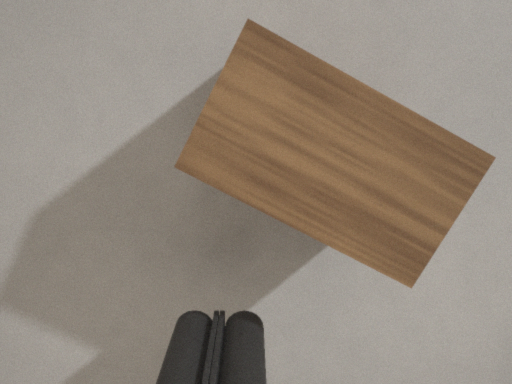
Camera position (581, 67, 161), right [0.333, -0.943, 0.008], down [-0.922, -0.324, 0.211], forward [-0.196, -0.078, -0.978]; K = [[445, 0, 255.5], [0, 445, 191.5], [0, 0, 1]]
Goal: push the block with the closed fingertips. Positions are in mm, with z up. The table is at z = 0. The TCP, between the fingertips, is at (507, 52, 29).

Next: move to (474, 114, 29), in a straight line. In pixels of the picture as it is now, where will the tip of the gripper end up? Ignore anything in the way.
(11, 360)

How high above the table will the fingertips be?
29 mm

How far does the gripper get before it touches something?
All the way
